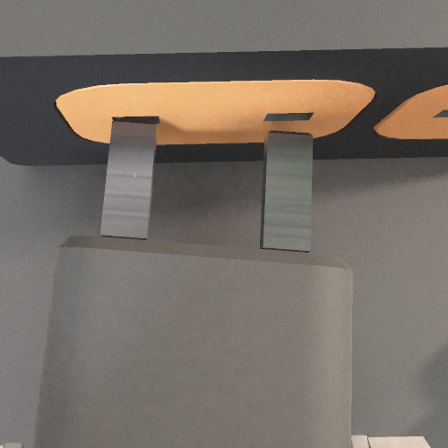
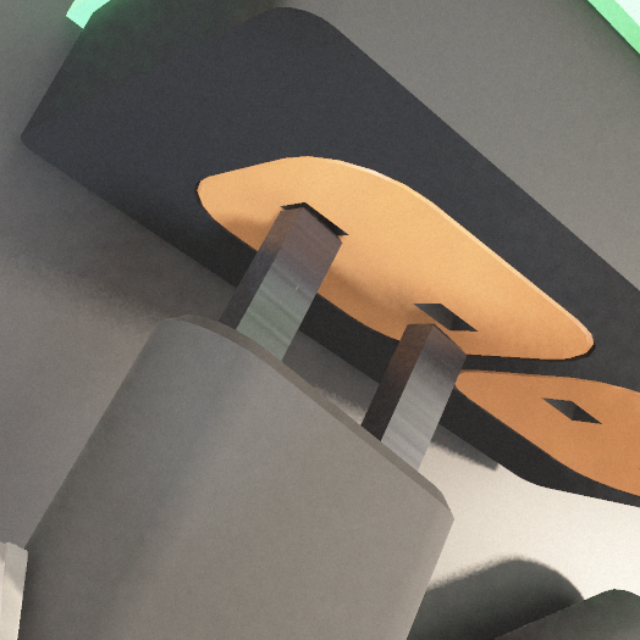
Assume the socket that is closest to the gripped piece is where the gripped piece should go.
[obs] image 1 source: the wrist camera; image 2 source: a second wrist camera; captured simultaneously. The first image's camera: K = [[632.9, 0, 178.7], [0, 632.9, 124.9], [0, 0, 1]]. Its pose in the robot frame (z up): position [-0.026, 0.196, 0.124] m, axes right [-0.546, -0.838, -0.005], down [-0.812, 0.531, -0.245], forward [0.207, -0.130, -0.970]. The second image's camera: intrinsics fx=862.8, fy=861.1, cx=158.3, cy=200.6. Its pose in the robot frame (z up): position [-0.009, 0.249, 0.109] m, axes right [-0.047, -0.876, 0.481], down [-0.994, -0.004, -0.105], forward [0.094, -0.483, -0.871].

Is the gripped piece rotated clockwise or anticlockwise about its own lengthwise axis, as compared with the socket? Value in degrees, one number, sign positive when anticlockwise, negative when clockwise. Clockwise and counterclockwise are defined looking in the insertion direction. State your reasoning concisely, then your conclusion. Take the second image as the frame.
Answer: Across its tip, its midline runs from (293, 205) to (455, 351)
Matched to the socket, that would run from (293, 205) to (455, 351)
So it's rolled about 0°
So: 0
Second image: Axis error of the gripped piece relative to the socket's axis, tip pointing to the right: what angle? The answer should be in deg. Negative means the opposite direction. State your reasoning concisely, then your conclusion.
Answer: Tip at (378, 281)
30 mm back along its center line: (257, 528)
If it were straight, that would be at (277, 541)
The difference has a component of 23.5 px to the left
At about 10.33 px/mm, that's 23.5 / 10.33 = 2.3 mm
Its rear end leans asin(2.3 / 30) = 4° that way, so its tip points to the right
So: 4
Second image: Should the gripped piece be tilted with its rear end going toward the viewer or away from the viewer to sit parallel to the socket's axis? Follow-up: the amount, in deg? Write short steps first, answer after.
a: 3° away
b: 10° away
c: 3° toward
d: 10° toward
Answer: If it were straight, the gripped piece would be seen about 69° from end-on
It's seen about 66° from end-on
Its rear end leans 69 - 66 = 3° toward the viewer, so its tip points away from the viewer
So: a
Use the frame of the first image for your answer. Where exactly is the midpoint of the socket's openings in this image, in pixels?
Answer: (212, 118)
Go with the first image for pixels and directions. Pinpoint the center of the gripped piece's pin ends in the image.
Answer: (211, 128)
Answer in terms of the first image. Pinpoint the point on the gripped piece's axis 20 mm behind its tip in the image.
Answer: (202, 270)
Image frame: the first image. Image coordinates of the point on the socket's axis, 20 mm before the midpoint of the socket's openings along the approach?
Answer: (217, 259)
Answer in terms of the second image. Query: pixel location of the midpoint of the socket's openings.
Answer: (382, 271)
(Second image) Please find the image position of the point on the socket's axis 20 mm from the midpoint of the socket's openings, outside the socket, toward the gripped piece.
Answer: (318, 435)
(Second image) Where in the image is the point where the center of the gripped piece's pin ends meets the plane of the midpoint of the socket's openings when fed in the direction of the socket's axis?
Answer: (382, 270)
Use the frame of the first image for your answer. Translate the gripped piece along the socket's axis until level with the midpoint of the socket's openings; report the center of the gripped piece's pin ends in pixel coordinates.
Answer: (211, 118)
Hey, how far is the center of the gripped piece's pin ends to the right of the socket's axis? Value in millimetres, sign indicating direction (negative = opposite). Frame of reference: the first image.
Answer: -0.1
